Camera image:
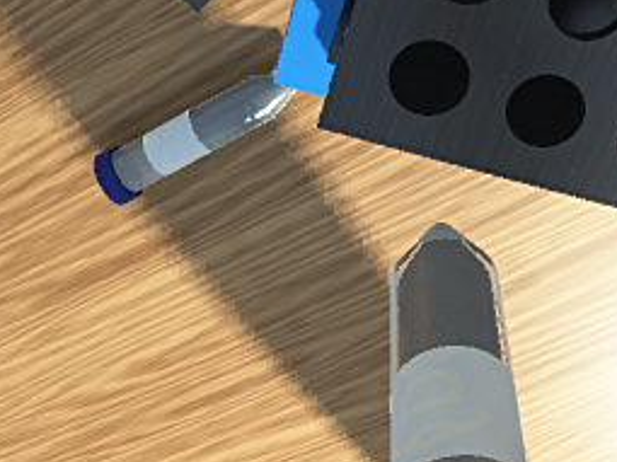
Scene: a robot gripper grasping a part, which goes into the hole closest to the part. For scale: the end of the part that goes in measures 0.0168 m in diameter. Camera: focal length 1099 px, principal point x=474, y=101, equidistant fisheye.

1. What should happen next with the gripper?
It's lined up and straight, so push it straight in.
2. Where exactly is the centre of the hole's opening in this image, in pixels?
x=429, y=78
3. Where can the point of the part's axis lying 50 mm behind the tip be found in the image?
x=456, y=439
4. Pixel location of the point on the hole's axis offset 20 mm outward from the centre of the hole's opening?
x=432, y=118
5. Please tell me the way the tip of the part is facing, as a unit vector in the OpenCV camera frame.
[-0.07, -0.42, 0.90]
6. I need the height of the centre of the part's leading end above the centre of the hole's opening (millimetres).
62.7 mm
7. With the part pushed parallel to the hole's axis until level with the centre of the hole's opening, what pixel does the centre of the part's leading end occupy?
x=430, y=78
